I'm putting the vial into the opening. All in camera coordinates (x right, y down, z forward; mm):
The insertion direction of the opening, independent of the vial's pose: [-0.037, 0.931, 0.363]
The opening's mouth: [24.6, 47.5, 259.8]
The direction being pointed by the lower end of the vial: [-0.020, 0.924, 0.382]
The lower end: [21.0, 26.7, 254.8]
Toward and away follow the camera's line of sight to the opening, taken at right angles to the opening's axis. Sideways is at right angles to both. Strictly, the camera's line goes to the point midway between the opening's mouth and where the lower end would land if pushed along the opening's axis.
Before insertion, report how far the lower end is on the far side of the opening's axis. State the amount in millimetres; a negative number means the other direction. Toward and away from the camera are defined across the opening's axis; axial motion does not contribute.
2.3

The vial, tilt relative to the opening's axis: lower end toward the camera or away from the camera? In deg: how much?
Away, 1 deg

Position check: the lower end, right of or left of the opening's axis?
Left

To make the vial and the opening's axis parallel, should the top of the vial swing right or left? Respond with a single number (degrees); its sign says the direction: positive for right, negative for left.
1
